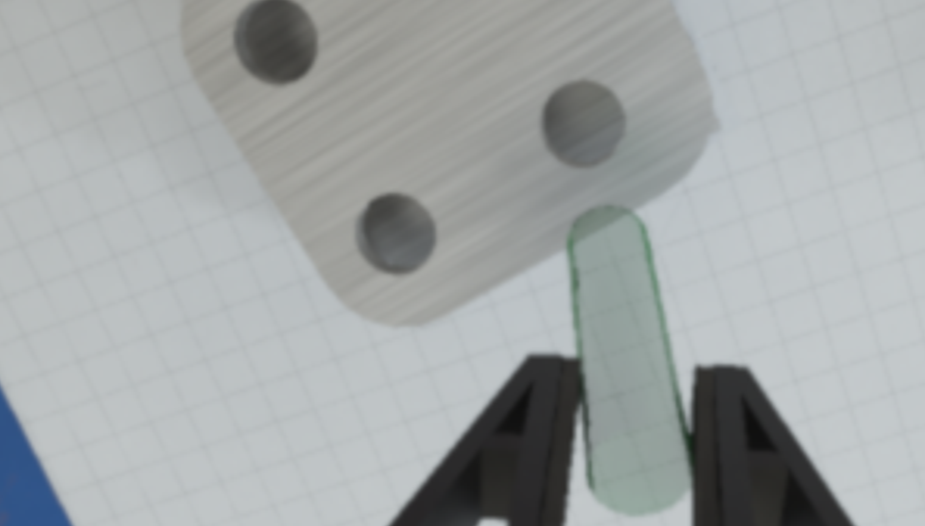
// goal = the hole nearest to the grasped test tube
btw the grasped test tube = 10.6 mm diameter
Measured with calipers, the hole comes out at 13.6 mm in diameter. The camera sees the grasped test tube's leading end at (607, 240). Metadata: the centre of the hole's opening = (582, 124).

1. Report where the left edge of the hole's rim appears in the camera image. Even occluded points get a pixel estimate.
(539, 123)
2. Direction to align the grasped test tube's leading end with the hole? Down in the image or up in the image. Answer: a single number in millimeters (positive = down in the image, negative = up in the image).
-9.1
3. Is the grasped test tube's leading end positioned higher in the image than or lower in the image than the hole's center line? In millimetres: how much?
9.1 mm lower
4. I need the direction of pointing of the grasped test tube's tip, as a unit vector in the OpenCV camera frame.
[-0.01, -0.56, 0.83]
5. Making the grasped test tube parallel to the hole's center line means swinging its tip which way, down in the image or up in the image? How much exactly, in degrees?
13° down
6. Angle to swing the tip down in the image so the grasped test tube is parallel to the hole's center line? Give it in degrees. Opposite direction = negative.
13
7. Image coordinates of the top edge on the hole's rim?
(583, 79)
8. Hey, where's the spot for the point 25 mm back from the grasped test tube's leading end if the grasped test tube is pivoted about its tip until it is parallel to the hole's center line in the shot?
(600, 288)
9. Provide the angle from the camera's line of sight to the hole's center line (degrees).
8
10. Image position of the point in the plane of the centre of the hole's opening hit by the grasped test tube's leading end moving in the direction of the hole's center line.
(615, 183)
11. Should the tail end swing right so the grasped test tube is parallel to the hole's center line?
no
